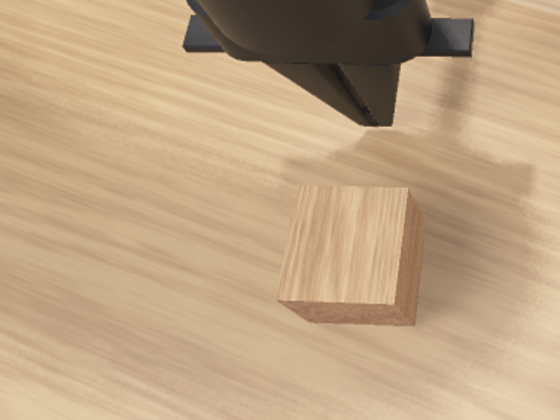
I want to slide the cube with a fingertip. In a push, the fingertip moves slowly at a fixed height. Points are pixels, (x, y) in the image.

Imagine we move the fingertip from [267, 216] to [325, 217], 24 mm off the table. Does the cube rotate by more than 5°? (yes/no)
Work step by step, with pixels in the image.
In the image, it goes mostly right.
The center of mass is at [357, 257].
The push's line passes above the center of mass.
Pushing right, above the center of mass, turns it clockwise.
Answer: yes
